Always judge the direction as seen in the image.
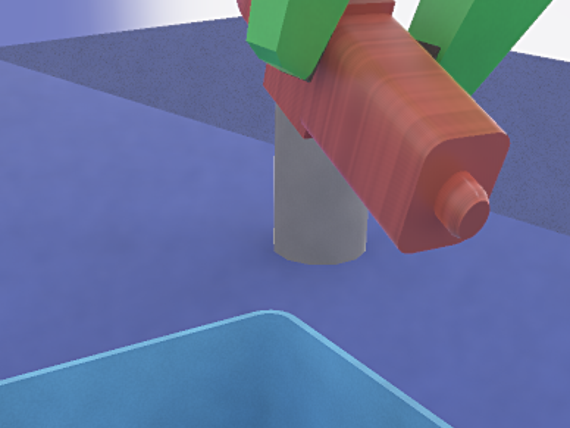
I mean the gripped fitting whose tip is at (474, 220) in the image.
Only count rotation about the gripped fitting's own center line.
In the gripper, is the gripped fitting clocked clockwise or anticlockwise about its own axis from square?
anticlockwise
